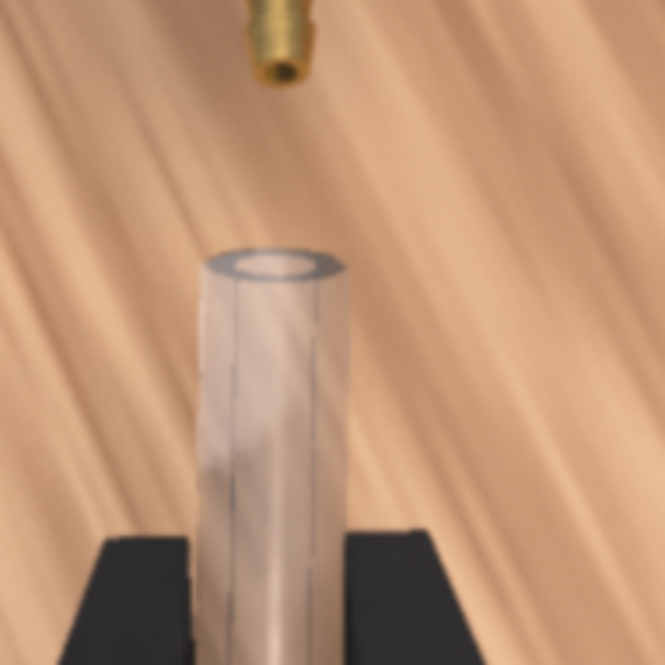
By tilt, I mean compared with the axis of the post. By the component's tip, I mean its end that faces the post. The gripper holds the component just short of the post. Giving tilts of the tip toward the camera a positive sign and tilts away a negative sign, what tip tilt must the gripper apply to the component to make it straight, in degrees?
-11°

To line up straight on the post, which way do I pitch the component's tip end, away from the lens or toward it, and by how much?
Away from the lens, 11°

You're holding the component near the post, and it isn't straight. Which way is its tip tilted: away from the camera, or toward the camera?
toward

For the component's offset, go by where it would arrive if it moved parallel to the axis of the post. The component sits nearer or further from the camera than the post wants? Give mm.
Nearer, 0.7 mm.

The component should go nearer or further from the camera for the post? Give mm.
Further, 0.7 mm.

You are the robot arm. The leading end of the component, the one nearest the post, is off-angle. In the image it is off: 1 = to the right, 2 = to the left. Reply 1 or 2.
1

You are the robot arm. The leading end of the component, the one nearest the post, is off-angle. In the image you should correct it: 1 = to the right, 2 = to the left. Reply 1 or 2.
2

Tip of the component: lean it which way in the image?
Left

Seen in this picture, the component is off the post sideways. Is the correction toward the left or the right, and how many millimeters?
Toward the right, 0.9 mm

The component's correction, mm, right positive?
0.9 mm

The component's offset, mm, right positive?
-0.9 mm
